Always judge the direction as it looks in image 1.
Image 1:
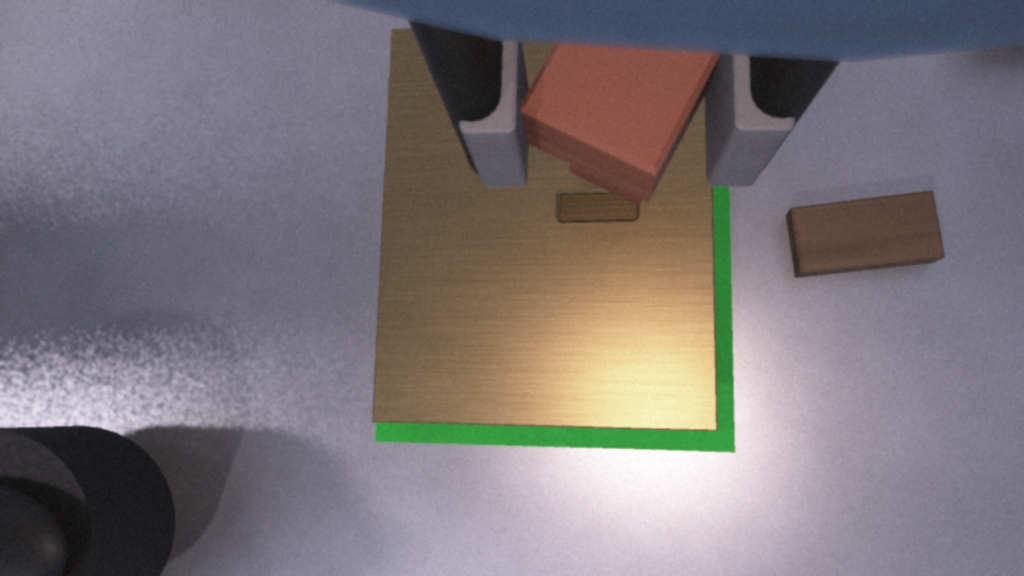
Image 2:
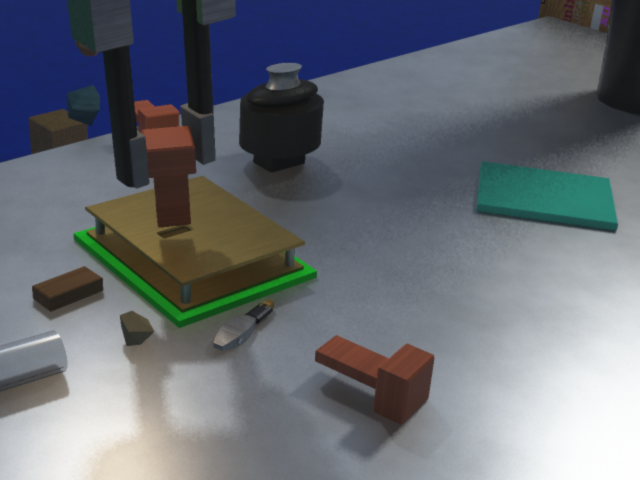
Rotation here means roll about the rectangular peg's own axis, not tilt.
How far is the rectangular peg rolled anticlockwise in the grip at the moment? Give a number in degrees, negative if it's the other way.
-27
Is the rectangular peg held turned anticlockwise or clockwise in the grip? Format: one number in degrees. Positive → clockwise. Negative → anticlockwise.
27
